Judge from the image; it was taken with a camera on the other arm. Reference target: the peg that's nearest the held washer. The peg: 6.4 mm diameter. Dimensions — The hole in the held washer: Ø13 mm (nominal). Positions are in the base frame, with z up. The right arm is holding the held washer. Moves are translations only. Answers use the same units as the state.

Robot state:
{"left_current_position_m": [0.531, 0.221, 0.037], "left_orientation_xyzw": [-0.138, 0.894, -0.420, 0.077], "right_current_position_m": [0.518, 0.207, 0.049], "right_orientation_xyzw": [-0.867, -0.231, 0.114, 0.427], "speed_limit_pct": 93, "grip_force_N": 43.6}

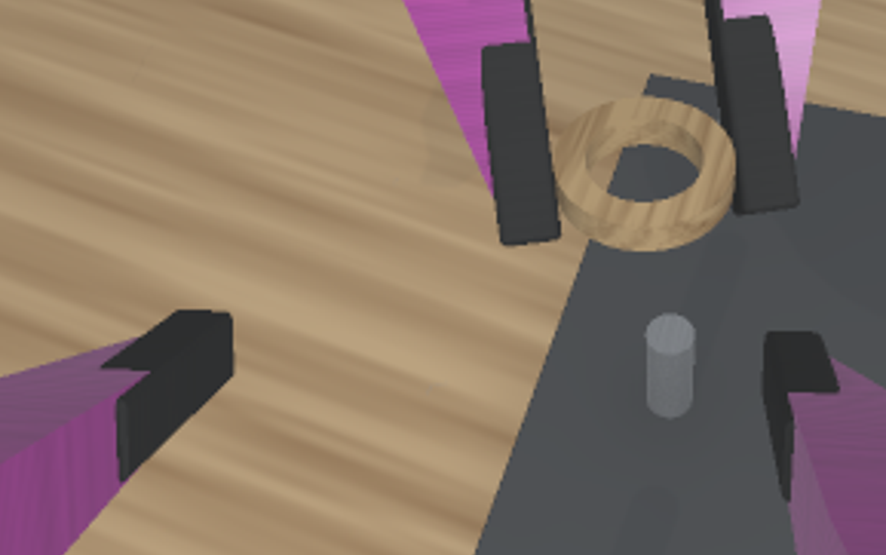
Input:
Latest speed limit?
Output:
93%
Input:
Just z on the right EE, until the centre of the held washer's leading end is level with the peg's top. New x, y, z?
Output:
[0.518, 0.207, 0.017]
